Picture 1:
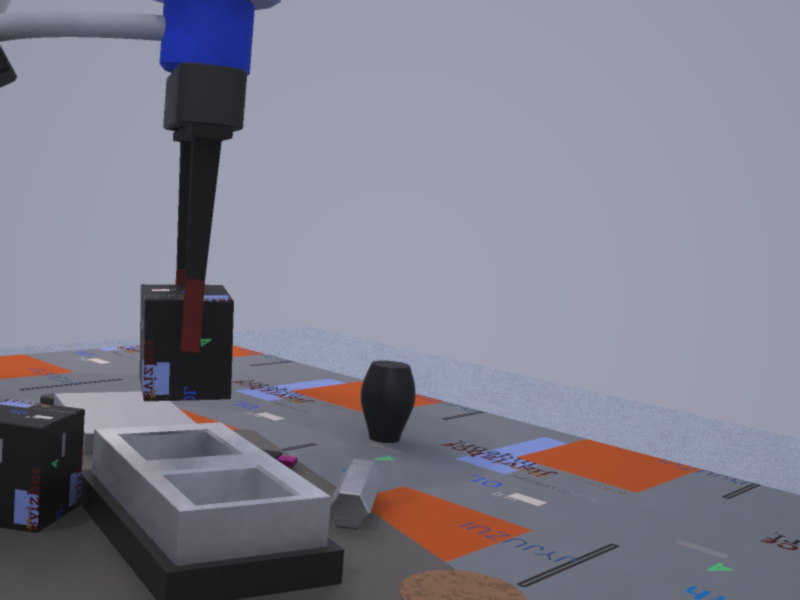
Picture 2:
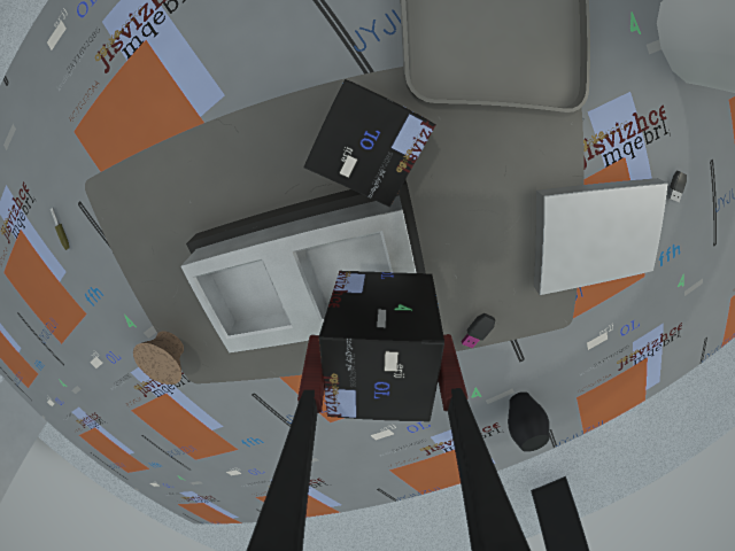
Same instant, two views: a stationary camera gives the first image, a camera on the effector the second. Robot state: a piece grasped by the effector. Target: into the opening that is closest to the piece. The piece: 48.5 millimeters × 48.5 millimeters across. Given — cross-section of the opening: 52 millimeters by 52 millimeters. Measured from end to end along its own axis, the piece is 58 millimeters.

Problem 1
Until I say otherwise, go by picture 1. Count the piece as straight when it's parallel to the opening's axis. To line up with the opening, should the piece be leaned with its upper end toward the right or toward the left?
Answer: Its upper end should be leaned toward the right.
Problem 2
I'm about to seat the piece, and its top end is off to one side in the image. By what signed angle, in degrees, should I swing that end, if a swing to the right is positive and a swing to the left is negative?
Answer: 2.2°
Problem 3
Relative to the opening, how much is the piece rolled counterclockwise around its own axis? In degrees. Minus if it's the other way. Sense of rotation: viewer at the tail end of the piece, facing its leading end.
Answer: -14.2
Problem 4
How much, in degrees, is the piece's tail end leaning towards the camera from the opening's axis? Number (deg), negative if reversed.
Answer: 3.5
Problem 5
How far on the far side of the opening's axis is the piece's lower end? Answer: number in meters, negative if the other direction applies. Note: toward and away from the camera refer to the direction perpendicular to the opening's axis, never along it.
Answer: 0.022
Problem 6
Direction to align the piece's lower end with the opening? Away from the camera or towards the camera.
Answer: Towards
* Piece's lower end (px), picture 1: [184, 388]
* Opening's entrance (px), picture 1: [179, 443]
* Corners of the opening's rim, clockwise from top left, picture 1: [120, 434], [206, 429], [239, 453], [148, 459]
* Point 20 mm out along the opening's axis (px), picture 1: [181, 409]
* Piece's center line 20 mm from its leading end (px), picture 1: [184, 355]
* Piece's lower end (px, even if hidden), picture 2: [384, 310]
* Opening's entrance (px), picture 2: [348, 280]
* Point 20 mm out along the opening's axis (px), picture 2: [346, 298]
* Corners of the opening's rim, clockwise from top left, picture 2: [295, 253], [380, 233], [398, 305], [322, 320]
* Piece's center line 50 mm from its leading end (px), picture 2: [380, 373]
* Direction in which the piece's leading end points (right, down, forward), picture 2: [0.07, -0.47, 0.88]
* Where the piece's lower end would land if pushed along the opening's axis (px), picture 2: [383, 284]
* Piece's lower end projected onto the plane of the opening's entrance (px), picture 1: [181, 433]
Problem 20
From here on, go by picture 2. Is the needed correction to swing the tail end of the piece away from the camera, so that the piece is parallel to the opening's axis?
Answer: Yes
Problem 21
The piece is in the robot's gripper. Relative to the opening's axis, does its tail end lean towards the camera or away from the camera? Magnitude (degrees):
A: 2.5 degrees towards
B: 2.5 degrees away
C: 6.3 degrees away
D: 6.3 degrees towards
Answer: A
